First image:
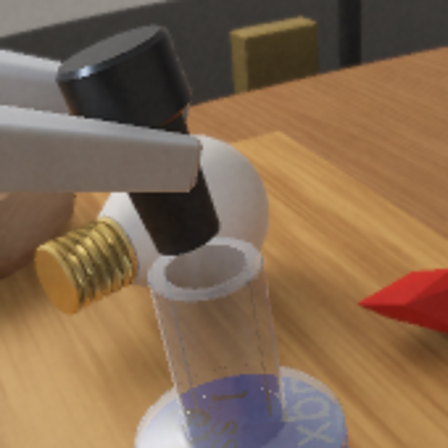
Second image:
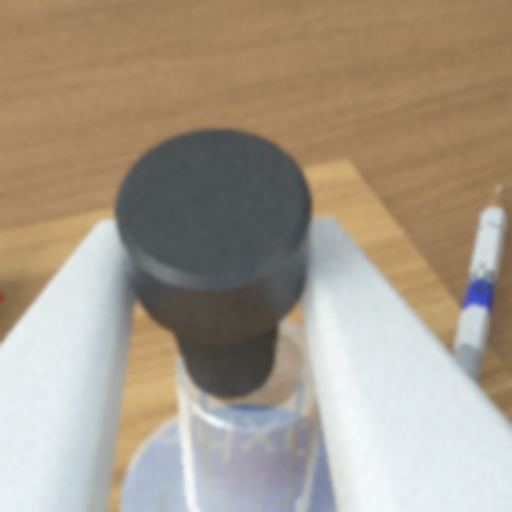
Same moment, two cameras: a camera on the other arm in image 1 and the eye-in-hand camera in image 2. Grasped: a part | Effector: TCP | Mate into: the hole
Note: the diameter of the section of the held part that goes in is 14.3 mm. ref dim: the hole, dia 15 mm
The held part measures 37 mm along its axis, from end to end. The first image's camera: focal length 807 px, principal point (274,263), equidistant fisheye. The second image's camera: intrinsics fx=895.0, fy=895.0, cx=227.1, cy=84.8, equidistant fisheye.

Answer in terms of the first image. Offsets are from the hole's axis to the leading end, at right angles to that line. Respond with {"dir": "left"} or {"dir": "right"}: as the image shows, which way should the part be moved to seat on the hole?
{"dir": "right"}
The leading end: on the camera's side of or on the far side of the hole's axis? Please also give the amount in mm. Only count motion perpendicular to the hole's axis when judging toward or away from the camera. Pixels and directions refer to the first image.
Far side, 3.2 mm
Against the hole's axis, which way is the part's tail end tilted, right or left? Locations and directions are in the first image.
Left
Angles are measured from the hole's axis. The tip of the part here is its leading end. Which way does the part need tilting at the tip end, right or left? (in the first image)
Left
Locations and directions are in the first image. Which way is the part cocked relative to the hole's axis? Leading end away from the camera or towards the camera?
Towards
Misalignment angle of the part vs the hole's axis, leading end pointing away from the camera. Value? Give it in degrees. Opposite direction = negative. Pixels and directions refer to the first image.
-3
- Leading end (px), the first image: (188,236)
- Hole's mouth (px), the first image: (205,266)
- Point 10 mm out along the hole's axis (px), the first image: (195,216)
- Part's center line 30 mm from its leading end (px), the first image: (124,85)
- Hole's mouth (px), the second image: (252,366)
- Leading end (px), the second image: (229,357)
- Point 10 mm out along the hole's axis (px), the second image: (253,322)
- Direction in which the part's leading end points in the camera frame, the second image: [0.05, 0.68, 0.73]
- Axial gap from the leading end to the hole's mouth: 4.8 mm
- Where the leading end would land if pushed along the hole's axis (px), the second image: (229,378)
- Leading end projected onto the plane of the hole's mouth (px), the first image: (193,259)
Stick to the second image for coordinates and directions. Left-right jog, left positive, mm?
-3.1 mm
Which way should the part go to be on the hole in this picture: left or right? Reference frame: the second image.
right
